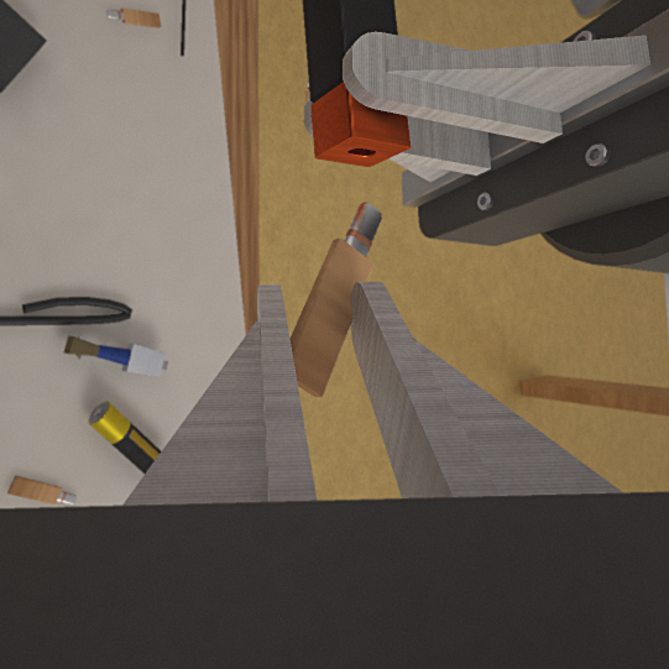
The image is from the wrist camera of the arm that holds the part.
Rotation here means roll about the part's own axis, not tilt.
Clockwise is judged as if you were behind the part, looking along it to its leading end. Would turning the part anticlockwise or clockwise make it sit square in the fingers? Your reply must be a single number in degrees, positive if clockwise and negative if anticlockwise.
-30.8
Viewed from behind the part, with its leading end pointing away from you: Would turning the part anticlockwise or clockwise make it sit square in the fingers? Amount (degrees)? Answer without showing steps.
30.8 degrees anticlockwise
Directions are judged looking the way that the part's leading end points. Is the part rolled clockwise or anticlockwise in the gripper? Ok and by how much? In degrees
30.8 degrees clockwise
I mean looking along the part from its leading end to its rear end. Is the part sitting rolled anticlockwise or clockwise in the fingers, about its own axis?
anticlockwise
